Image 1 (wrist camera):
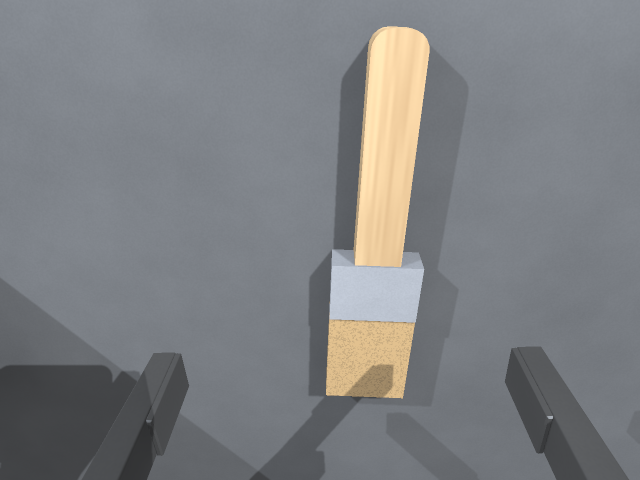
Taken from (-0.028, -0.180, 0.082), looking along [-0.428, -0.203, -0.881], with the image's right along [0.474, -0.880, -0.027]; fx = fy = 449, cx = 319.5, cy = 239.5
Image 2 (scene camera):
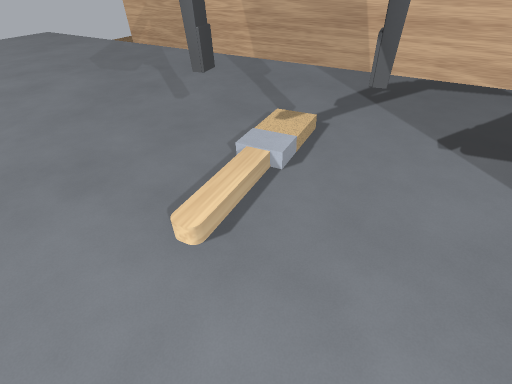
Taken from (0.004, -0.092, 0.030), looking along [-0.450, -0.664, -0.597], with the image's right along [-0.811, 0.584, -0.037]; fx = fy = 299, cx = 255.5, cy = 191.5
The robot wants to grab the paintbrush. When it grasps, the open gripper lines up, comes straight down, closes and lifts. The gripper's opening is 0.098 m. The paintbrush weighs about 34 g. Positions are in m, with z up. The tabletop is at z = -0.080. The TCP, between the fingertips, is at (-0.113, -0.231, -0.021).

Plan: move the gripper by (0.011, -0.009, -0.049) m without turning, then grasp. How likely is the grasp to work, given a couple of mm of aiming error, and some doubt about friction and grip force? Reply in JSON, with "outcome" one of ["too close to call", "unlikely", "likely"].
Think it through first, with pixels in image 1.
Open fingertips: (253, 270) and (501, 264)
Their height above the table: 0.010 m
Way in: clear.
The fingers overlap it by 0.003 m from their tips.
Width at the pads: 0.035 m
Once gripped, the pads press on it head-on.
Weight: about 34 g
Center of mass: (375, 266), 0.001 m horizontally from the middle of where it's gripped
The pads can hold that.
Answer: {"outcome": "likely"}

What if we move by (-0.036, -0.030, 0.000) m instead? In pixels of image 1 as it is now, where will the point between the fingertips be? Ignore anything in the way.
(368, 465)

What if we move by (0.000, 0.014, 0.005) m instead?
(301, 360)

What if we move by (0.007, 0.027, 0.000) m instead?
(275, 315)

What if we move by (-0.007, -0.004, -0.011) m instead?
(342, 360)
